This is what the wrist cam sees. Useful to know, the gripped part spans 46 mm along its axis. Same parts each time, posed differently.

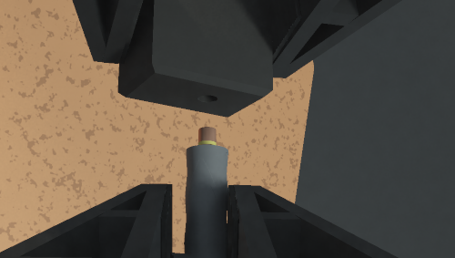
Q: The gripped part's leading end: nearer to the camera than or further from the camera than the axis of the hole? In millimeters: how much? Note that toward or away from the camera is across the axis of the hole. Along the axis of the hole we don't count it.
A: 0.0 mm
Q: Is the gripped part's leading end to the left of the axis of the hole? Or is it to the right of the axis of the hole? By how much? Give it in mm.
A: 0.0 mm
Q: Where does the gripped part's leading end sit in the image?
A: [207, 129]

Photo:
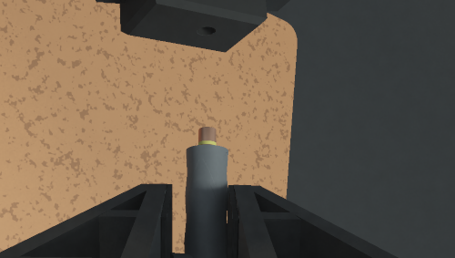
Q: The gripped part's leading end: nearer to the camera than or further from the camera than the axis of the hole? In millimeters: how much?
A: 3.3 mm nearer
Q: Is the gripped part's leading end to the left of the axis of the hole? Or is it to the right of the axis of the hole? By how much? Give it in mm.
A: 1.1 mm left
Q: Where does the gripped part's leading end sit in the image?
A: [207, 129]

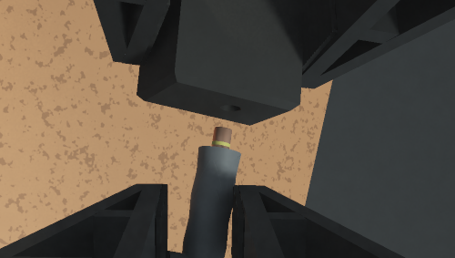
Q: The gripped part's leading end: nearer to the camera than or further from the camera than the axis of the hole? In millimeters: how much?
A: 3.8 mm further
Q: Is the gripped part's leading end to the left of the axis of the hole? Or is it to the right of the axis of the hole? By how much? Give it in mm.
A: 1.1 mm left
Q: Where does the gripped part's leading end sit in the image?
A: [223, 128]

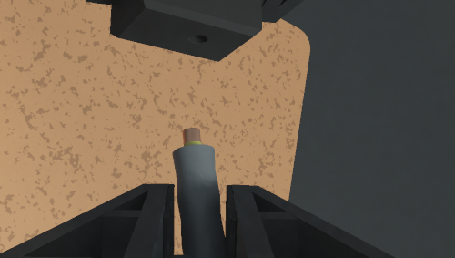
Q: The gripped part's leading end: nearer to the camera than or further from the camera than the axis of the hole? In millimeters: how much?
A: 1.5 mm further
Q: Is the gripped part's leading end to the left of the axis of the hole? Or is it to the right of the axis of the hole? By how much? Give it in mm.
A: 1.1 mm left
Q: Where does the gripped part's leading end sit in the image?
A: [191, 130]

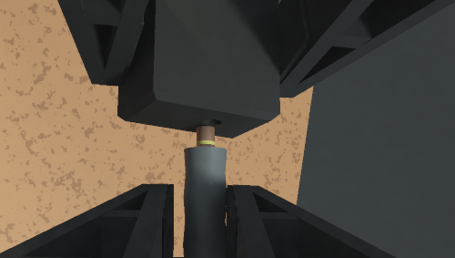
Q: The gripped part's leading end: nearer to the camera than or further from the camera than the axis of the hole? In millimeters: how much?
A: 2.3 mm further
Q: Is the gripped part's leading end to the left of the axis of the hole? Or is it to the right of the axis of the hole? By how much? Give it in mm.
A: 1.2 mm left
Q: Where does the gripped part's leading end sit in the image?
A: [205, 127]

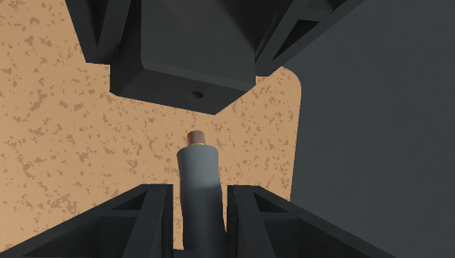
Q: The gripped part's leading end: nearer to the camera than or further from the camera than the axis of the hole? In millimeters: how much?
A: 3.5 mm nearer
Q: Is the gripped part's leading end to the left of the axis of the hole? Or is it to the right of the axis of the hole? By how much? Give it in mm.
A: 0.1 mm right
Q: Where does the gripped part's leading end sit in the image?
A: [195, 134]

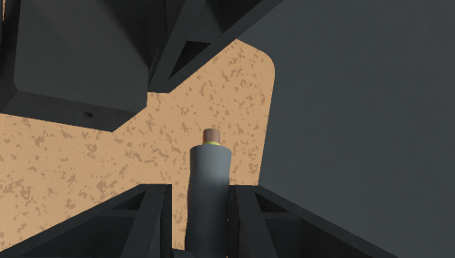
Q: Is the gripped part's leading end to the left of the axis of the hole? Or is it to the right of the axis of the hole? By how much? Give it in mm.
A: 26.3 mm right
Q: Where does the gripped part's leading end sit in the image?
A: [211, 131]

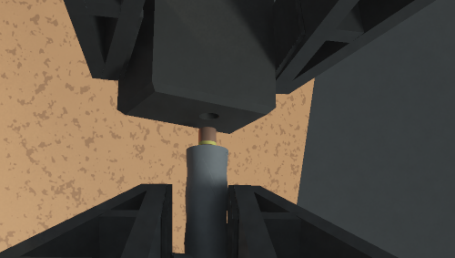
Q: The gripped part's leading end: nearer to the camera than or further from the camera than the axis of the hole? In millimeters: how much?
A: 2.0 mm further
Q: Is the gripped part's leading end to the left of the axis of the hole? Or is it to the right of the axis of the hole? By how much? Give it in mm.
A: 0.3 mm left
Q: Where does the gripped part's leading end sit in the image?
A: [207, 129]
